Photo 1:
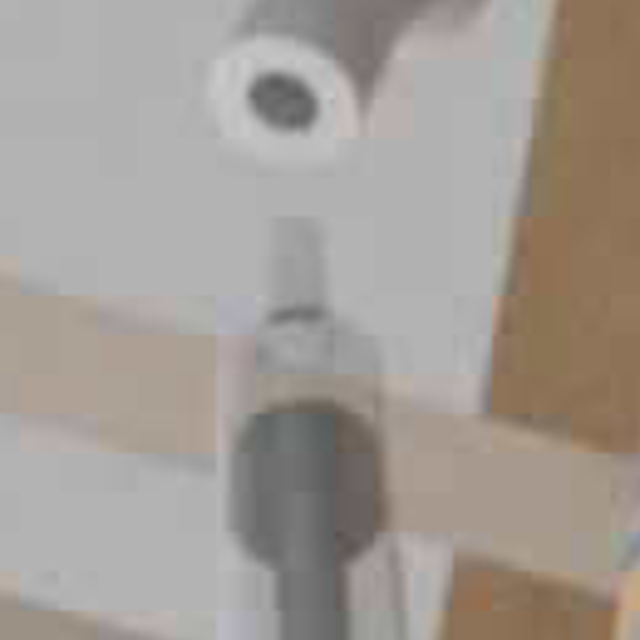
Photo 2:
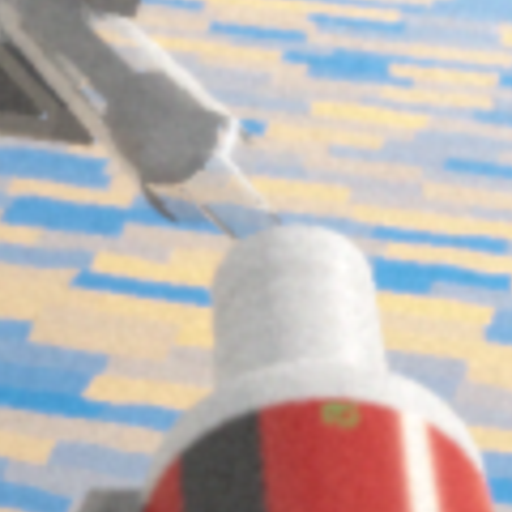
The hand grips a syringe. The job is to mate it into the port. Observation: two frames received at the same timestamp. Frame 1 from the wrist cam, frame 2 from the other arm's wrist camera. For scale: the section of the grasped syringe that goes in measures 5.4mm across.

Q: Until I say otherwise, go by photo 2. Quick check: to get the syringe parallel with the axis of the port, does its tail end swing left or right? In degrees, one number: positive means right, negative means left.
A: 17
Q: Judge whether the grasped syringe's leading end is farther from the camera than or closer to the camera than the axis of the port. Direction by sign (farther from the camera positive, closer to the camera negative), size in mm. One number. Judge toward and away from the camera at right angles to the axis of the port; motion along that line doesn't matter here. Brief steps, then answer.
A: Photo 2: leading end at [260, 233], port at [291, 290]
Photo 1: leading end at [291, 238], port at [283, 102]
Let g be the gap along the axis, d the offset away from photo 2's camera, and s the offset to the right in photo 2
s ≈ -2.1 mm
In photo 2 it looks 5.3 mm out along the axis: 0.61 g - 0.79 d - 0.01 s = 5.3
In photo 1 it looks 5.4 mm across the axis (right is positive): 1.0 d - 0.08 s = 5.4
Solving: g = 15.4 mm, d = 5.2 mm
=> 5.2
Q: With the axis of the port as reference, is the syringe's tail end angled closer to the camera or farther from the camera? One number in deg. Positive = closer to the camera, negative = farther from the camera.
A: -13
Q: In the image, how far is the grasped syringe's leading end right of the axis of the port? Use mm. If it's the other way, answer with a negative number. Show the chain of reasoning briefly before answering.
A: Leading end at [260, 233], port at [291, 290]
Gap along the axis ≈ 15.7 mm
Pushed straight in, it lands at [270, 344]
Its miss has a component of 26.2 px left
Scale that way ≈ 12.34 px/mm
Offset = 26.2 / 12.34 = 2.1 mm
=> -2.1
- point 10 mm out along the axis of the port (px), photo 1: [245, 176]
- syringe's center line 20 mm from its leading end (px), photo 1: [300, 384]
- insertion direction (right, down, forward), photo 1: [0.35, -0.68, 0.64]
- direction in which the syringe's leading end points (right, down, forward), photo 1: [0.03, -0.60, 0.80]
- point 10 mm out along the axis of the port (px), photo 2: [283, 219]
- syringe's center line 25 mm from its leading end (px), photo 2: [179, 148]
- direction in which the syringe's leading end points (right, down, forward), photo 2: [0.28, 0.36, -0.89]
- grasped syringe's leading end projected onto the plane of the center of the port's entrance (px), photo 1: [348, 119]
